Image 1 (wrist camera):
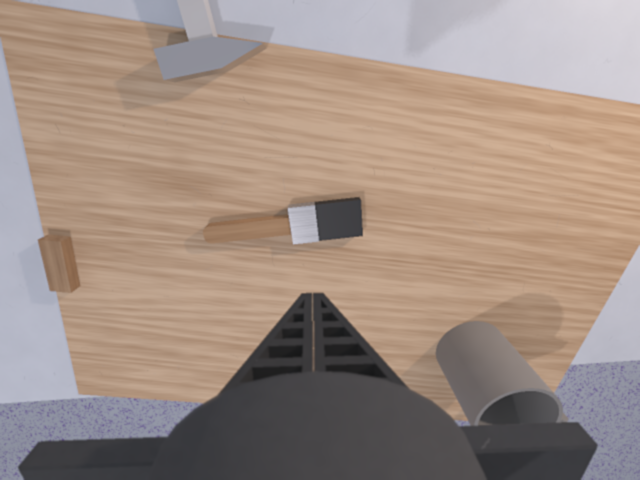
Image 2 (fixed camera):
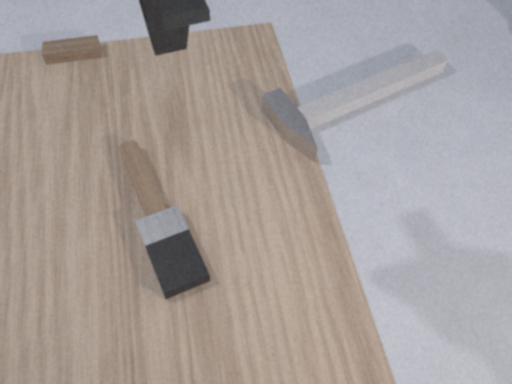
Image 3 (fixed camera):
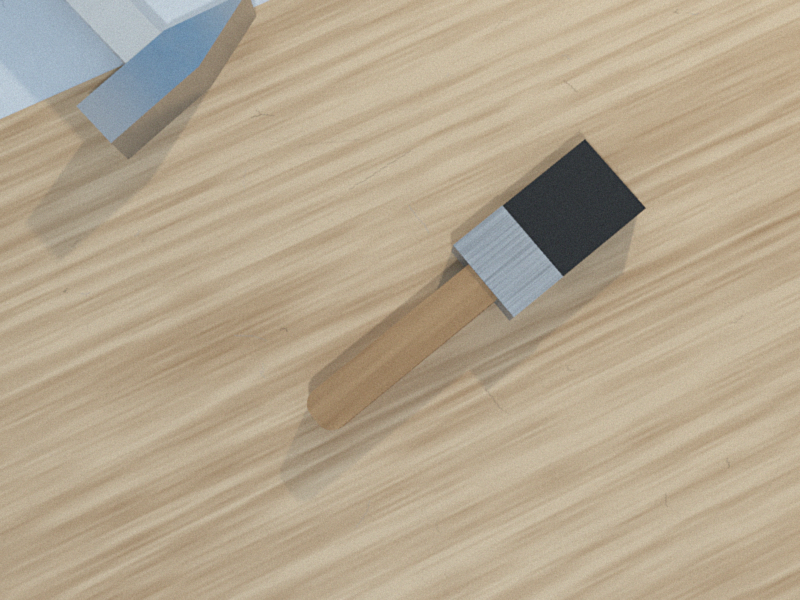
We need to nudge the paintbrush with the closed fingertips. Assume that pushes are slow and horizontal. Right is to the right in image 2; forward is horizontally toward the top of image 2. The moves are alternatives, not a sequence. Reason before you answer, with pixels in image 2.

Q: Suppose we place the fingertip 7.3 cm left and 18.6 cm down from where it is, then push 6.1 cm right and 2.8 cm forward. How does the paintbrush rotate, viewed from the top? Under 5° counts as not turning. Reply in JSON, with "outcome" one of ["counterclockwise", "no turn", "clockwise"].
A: Center of mass: [159, 219]
Path: [110, 224] to [185, 197]
Looking along the push, its line passes 1.1 cm left of the center of mass.
Pushing on the left turns it clockwise.
Answer: {"outcome": "clockwise"}

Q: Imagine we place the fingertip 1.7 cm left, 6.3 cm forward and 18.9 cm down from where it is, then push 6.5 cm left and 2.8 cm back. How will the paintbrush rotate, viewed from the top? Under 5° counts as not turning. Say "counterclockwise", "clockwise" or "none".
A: Center of mass: [159, 219]
Path: [183, 167] to [107, 191]
Looking along the push, its line passes 4.6 cm right of the center of mass.
Pushing on the right turns it counterclockwise.
Answer: counterclockwise

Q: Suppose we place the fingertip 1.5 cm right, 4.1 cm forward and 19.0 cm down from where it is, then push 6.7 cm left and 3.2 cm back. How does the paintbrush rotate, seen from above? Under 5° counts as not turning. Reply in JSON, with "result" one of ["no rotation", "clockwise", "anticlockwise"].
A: Center of mass: [159, 219]
Path: [217, 187] to [137, 217]
Looking along the push, its line passes 1.1 cm right of the center of mass.
Pushing on the right turns it counterclockwise.
Answer: {"result": "anticlockwise"}

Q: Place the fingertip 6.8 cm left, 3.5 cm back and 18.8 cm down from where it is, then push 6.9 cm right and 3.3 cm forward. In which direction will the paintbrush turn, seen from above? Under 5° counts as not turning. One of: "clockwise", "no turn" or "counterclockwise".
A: Center of mass: [159, 219]
Path: [110, 263] to [199, 229]
Looking along the push, its line passes 2.3 cm right of the center of mass.
Pushing on the right turns it counterclockwise.
Answer: counterclockwise

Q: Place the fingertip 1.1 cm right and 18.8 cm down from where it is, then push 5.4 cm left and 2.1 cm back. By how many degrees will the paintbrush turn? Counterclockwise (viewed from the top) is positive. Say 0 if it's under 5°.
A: Center of mass: [159, 219]
Path: [210, 226] to [142, 248]
Looking along the push, its line passes 2.1 cm left of the center of mass.
Pushing on the left turns it clockwise.
Answer: -31
